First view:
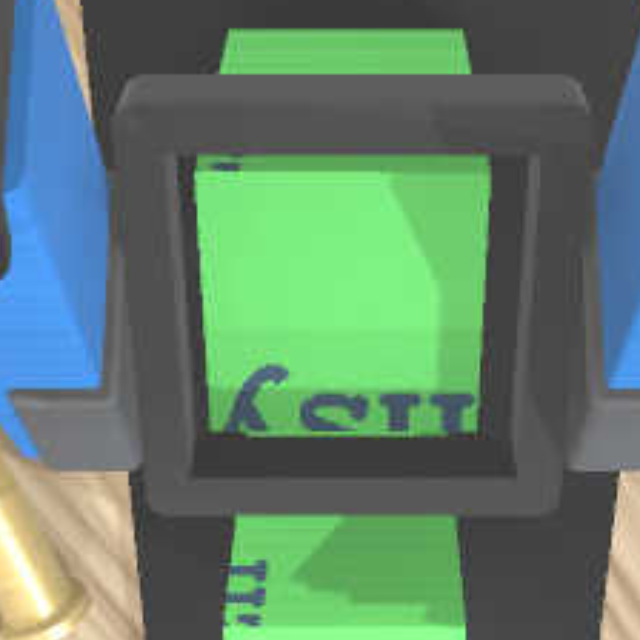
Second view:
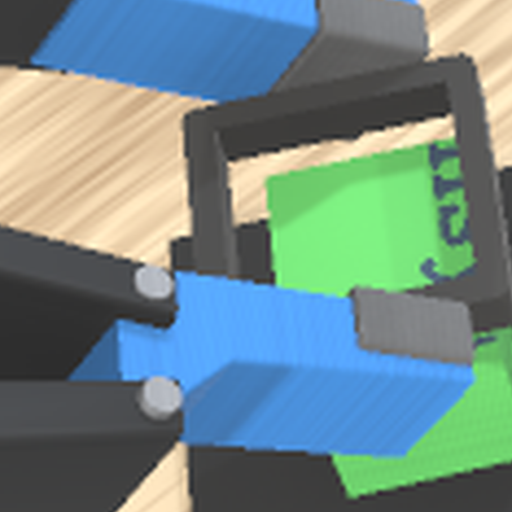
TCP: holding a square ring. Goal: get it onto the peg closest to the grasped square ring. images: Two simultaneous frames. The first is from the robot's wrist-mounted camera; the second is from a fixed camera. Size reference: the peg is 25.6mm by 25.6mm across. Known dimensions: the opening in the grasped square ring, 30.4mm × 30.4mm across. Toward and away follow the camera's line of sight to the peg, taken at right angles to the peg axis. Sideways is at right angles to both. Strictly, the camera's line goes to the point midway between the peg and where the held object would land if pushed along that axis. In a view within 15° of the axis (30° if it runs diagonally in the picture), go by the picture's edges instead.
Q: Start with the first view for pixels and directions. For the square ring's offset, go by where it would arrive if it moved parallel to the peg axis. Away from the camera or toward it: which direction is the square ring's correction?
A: Away from the camera.
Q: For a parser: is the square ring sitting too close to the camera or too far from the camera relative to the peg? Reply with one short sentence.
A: It is too close to the camera.
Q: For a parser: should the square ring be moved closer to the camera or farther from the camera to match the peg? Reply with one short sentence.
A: It should be moved farther from the camera.
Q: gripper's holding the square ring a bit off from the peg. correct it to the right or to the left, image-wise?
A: to the left
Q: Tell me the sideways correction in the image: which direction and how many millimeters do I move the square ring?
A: Left, 1 mm
